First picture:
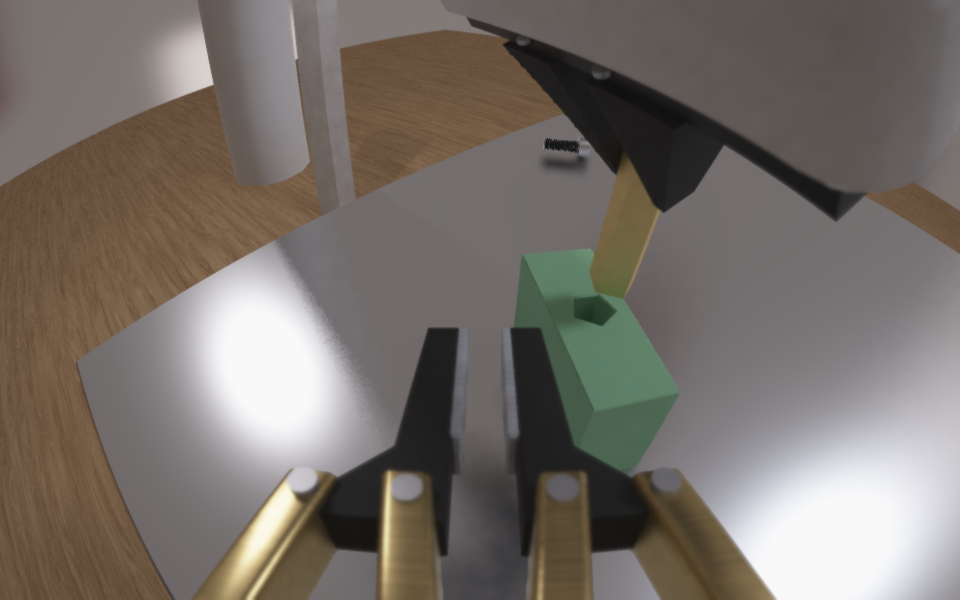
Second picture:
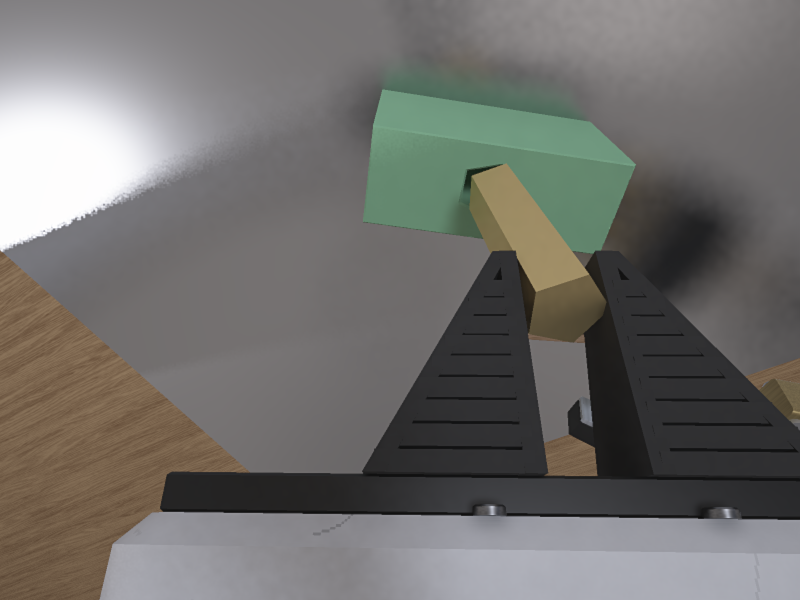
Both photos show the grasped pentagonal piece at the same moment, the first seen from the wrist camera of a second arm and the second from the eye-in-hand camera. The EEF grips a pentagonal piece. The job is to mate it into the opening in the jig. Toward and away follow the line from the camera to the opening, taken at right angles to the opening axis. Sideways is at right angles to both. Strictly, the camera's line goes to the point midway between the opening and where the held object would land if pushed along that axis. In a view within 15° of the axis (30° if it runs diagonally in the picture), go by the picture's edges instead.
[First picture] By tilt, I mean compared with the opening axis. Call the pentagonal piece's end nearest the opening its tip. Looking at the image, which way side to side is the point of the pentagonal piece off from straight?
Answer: Left

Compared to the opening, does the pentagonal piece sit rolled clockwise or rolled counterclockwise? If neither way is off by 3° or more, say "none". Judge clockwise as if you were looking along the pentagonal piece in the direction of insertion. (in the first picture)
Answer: Counterclockwise

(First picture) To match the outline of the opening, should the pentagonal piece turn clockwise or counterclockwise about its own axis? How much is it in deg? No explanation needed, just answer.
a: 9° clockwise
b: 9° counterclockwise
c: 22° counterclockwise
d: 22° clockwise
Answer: a

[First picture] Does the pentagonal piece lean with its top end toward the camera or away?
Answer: toward

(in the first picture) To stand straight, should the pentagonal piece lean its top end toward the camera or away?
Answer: away

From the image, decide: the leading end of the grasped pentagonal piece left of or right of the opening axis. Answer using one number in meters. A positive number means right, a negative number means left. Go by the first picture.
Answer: +0.0036

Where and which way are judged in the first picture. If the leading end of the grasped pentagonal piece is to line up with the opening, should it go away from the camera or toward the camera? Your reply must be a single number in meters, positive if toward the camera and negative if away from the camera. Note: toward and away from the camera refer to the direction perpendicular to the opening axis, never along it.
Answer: +0.0024

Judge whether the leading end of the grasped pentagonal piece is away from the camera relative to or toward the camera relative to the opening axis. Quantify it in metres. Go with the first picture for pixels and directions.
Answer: Away, 0.0024 m

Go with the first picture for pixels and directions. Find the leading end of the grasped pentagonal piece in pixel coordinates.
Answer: (610, 281)

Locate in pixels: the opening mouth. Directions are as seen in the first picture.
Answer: (592, 308)

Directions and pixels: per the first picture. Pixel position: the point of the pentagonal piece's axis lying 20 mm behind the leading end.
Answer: (626, 237)

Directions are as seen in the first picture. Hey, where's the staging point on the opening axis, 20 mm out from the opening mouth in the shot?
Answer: (604, 263)

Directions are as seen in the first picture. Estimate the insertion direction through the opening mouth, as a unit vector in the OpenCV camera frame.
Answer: [-0.04, 0.74, 0.67]

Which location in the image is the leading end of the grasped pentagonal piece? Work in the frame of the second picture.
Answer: (494, 191)

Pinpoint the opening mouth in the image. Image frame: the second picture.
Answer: (486, 190)

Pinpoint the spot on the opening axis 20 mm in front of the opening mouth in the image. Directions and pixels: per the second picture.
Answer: (494, 218)

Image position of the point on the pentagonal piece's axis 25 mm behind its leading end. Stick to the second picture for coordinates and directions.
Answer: (519, 233)

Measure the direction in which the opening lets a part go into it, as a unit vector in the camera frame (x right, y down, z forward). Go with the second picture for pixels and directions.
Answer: [0.02, -0.56, 0.83]

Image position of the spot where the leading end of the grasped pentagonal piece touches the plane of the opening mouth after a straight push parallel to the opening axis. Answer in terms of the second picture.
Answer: (489, 176)

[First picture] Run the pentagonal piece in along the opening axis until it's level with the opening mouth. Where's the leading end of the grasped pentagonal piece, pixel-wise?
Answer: (603, 307)
